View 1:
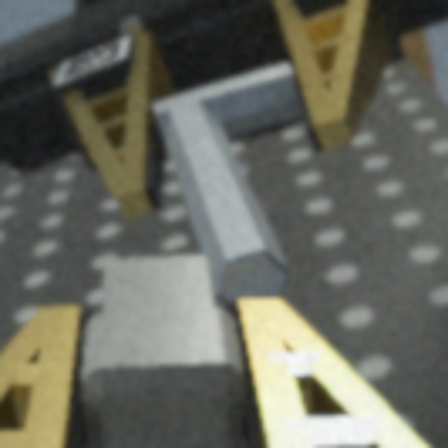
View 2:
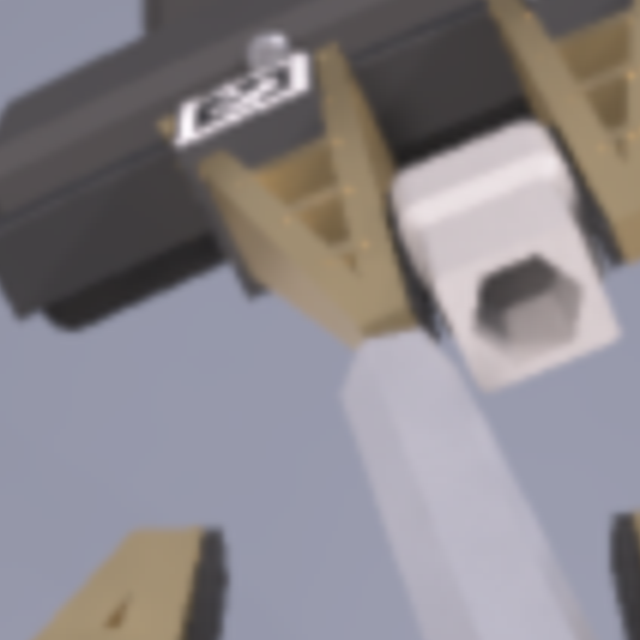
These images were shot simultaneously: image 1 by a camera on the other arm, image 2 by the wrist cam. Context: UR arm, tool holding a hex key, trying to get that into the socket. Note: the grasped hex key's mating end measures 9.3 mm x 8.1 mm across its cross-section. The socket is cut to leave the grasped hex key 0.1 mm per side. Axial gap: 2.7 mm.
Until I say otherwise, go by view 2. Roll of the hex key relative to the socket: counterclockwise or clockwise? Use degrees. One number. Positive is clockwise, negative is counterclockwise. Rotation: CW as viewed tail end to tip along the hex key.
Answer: +14.3

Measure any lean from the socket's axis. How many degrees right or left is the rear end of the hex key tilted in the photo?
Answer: 5.3° right.

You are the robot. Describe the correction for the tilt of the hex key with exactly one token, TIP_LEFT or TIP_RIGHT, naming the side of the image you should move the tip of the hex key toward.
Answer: TIP_RIGHT

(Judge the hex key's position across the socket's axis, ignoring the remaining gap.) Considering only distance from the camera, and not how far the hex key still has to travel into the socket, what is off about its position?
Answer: It is too far from the camera

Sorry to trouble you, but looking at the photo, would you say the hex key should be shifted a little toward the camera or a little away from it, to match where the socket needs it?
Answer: toward
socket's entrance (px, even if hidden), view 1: (159, 298)
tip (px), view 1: (253, 284)
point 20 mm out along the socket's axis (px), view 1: (155, 221)
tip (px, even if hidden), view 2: (398, 379)
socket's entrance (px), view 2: (527, 309)
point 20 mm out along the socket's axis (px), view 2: (569, 420)
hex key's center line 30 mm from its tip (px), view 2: (474, 557)
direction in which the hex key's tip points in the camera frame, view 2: [-0.15, -0.51, 0.85]
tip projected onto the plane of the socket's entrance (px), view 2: (395, 366)
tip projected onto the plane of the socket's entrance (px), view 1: (256, 295)

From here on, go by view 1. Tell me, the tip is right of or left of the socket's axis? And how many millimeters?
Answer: right, 11 mm

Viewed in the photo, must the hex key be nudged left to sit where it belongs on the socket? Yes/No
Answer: Yes
